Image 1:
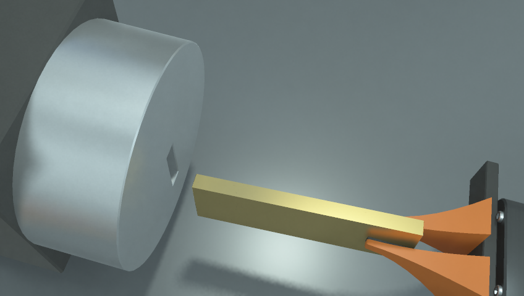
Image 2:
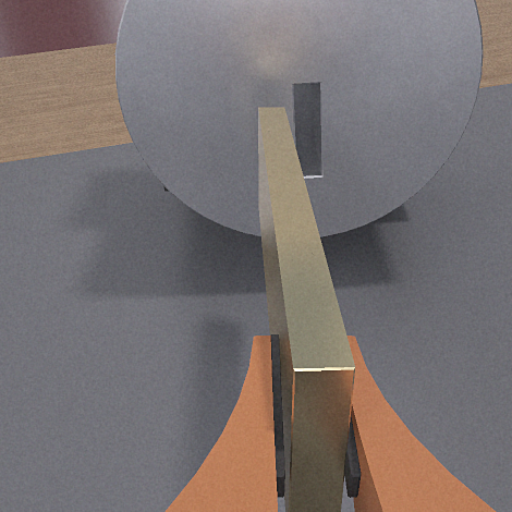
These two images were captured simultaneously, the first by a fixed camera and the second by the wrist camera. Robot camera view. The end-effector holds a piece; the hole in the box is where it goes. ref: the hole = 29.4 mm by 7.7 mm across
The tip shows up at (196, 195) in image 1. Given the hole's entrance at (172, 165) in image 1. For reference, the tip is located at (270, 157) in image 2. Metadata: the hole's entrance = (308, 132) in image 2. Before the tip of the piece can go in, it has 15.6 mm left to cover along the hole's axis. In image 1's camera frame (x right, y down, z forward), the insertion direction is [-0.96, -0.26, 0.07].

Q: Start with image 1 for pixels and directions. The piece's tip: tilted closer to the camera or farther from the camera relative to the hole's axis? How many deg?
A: Farther, 2.2°
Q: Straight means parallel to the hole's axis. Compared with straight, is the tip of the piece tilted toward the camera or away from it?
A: The tip is tilted 2.2° away from the camera.
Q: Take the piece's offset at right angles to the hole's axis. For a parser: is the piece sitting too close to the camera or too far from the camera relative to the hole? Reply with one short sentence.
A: It is too close to the camera.
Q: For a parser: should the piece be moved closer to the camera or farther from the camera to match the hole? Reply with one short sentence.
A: It should be moved farther from the camera.
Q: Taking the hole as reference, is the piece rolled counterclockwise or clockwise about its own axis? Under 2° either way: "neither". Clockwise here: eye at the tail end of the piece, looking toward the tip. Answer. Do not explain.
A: Clockwise
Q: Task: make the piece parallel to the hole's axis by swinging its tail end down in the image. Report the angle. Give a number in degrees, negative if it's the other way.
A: 3.6
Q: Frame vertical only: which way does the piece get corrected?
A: Toward the top
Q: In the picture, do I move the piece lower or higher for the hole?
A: Move it higher in the picture.
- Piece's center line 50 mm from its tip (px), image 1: (304, 218)
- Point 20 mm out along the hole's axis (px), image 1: (213, 176)
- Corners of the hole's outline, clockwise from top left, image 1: (172, 143), (178, 171), (173, 185), (166, 158)
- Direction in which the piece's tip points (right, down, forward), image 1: [-0.98, -0.19, 0.11]
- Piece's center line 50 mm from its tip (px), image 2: (285, 251)
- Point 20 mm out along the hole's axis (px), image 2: (313, 161)
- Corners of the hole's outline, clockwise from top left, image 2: (293, 85), (320, 83), (322, 175), (297, 177)
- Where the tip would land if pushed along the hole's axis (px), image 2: (269, 135)
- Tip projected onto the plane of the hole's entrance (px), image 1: (164, 186)
